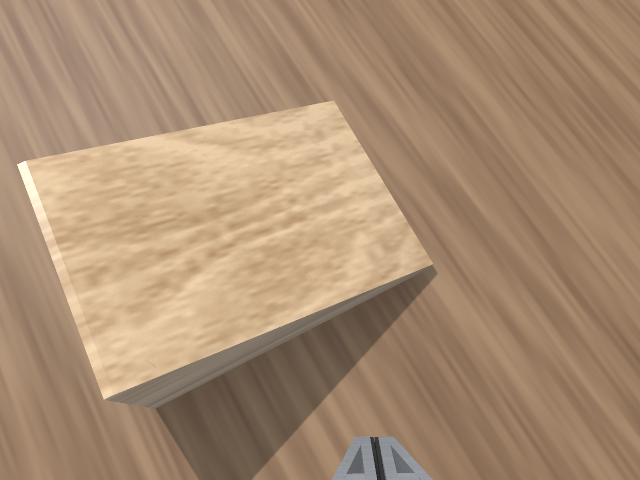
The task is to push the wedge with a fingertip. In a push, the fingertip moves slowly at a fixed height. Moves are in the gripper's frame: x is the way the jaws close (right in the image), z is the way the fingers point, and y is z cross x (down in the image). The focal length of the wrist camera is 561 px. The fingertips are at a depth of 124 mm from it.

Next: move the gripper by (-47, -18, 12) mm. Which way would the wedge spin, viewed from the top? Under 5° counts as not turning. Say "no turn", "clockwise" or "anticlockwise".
clockwise

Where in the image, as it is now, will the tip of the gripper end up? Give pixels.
(169, 358)

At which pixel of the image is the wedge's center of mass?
(206, 247)

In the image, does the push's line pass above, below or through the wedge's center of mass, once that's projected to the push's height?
Below it
